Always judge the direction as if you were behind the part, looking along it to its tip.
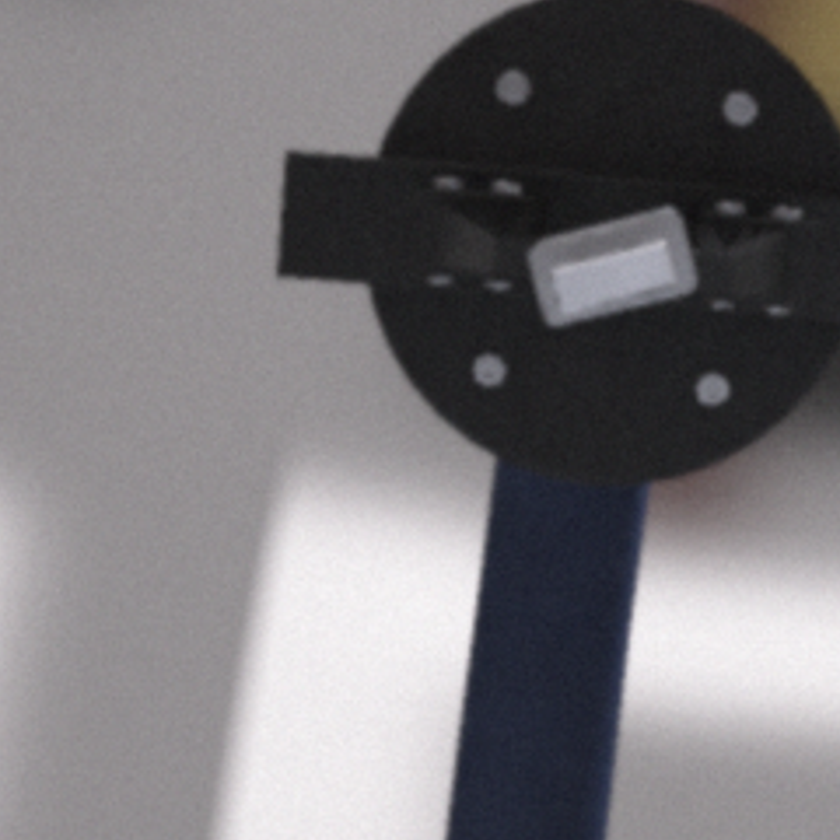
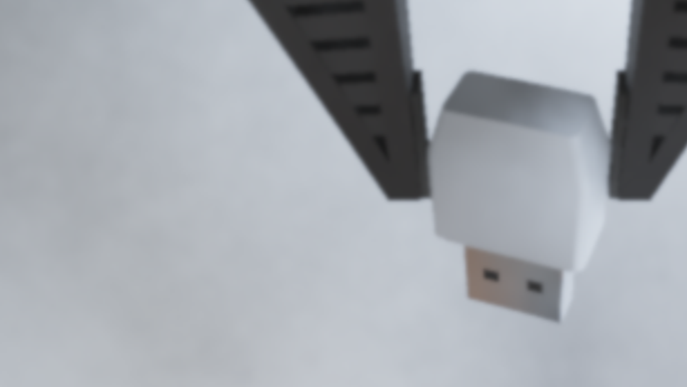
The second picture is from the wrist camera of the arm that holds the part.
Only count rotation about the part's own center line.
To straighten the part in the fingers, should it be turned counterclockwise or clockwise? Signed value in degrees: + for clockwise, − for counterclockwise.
-19
